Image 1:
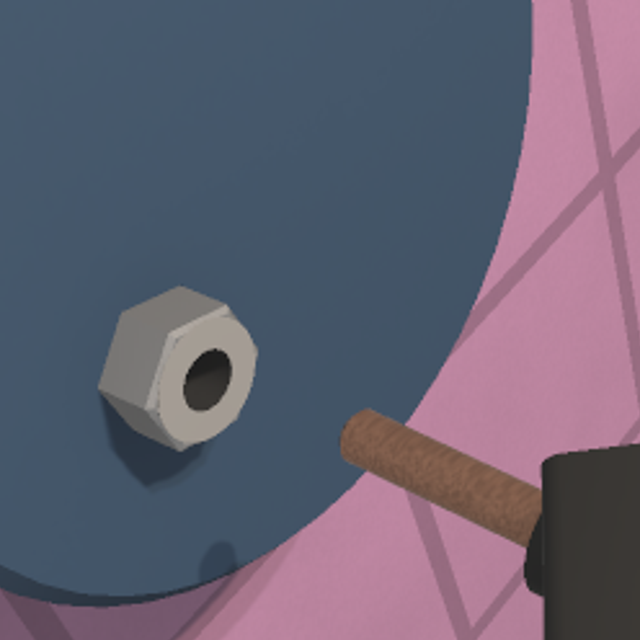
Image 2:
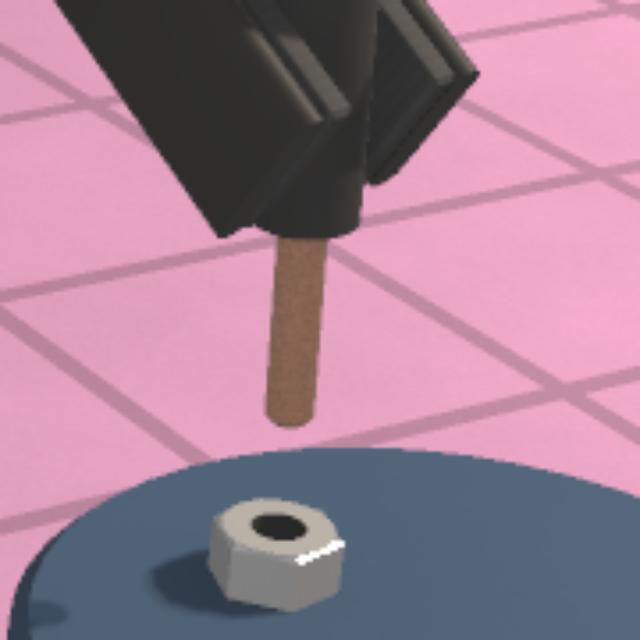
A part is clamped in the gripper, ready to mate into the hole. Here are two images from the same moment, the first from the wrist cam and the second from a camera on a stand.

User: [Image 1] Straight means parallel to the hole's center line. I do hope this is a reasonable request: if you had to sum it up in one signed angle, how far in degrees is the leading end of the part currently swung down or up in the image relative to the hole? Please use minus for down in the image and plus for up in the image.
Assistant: +2°
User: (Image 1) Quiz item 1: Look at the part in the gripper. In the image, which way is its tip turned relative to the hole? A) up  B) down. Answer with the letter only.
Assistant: A
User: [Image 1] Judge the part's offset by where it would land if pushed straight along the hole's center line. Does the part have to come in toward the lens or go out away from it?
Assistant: in
